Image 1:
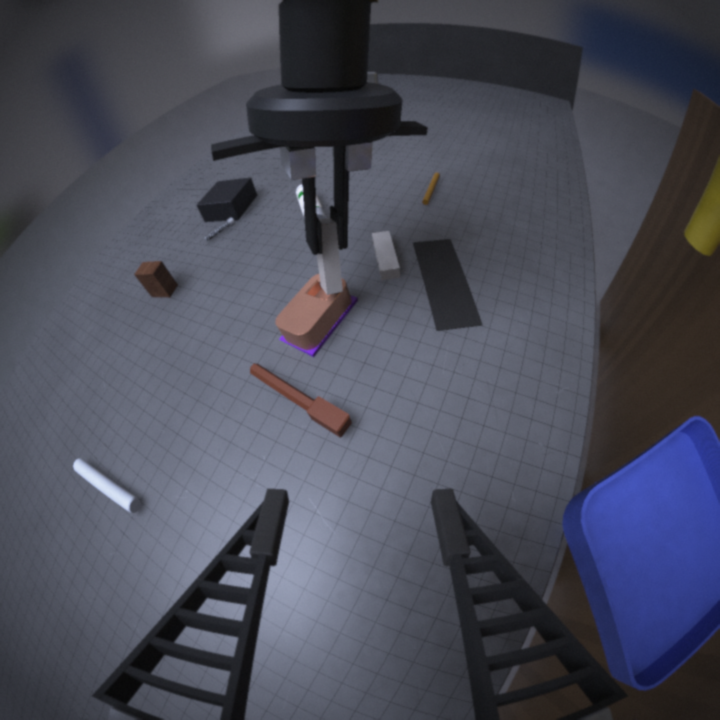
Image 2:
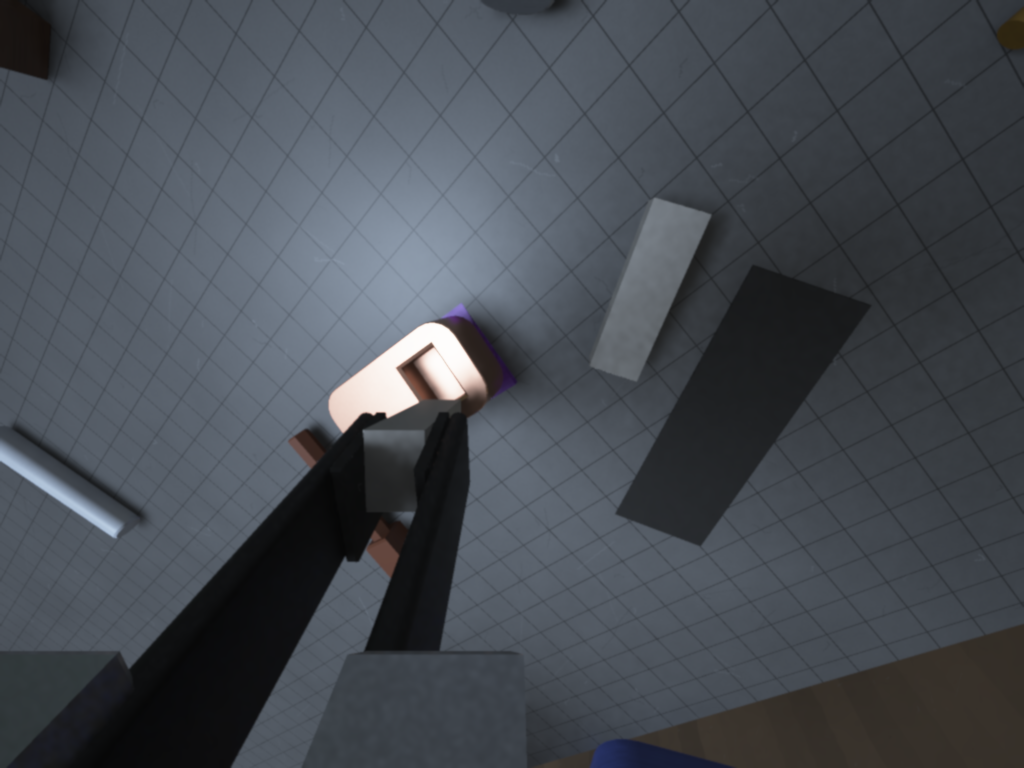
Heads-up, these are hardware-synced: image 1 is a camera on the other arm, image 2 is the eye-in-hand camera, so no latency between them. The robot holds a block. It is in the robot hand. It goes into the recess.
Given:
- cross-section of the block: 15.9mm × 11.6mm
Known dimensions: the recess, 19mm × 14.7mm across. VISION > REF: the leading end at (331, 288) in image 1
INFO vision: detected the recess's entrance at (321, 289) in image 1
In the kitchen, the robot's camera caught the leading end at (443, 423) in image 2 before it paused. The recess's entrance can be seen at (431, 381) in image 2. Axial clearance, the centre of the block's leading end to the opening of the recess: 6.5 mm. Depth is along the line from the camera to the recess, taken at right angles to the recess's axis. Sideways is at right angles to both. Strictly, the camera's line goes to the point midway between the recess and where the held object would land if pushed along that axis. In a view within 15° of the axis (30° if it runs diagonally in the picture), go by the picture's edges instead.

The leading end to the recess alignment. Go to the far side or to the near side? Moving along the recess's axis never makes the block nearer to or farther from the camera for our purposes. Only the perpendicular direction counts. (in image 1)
Far side
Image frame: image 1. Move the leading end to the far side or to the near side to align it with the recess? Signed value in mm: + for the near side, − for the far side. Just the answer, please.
-11.2
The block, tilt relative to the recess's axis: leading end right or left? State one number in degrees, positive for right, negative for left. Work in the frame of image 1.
-13
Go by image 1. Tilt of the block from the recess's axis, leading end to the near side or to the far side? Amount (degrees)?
Near side, 13°
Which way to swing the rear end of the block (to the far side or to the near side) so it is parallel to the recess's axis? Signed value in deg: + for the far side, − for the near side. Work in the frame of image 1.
-13
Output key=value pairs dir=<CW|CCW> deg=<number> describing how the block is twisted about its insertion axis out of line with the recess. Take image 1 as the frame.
dir=CW deg=33
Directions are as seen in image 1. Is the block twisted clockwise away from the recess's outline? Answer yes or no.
Yes
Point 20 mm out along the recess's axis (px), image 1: (313, 270)
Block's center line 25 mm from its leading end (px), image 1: (327, 257)
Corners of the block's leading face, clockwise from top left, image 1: (320, 286), (335, 282), (342, 291), (327, 295)
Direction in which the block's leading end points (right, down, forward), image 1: [0.06, 0.77, 0.63]
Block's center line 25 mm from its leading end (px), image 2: (425, 441)
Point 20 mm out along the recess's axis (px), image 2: (400, 400)
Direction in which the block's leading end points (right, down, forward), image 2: [0.00, -0.09, 1.00]
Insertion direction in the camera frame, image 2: [0.24, -0.28, 0.93]
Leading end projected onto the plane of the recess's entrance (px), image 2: (451, 416)
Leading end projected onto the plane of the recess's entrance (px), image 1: (333, 294)
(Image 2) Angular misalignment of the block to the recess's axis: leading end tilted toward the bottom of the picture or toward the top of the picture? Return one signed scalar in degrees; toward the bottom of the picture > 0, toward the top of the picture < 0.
+1
